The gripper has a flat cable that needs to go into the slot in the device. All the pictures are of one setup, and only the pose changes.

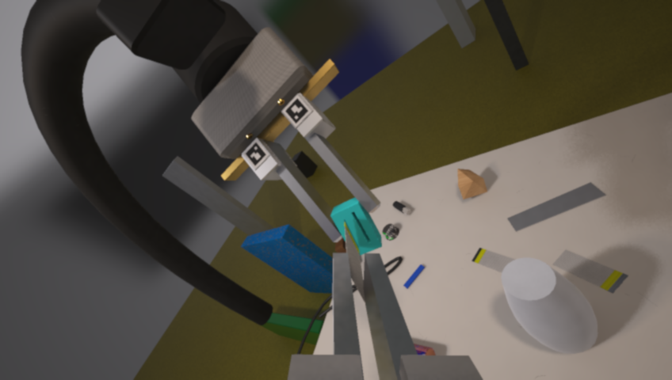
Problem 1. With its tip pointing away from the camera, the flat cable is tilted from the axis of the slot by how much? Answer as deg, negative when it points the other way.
-2
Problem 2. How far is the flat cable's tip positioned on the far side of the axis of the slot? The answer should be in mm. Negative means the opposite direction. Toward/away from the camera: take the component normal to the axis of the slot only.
4.4
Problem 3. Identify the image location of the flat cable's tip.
(351, 233)
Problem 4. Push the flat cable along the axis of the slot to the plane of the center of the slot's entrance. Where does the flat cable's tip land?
(351, 232)

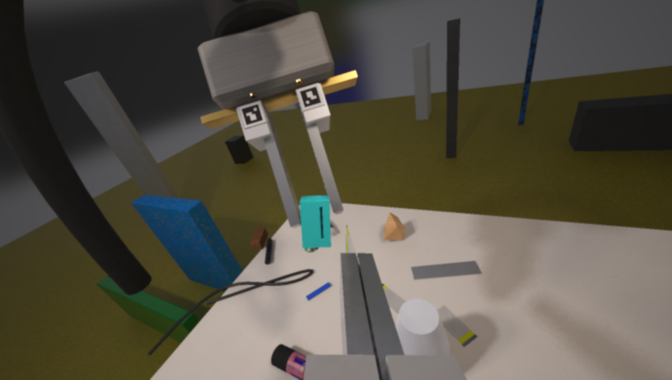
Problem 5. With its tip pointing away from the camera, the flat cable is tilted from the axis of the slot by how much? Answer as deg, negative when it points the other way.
1
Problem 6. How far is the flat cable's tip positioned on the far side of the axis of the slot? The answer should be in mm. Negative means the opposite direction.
9.7
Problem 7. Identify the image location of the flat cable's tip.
(346, 241)
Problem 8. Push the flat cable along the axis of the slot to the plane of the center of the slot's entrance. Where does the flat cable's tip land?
(345, 234)
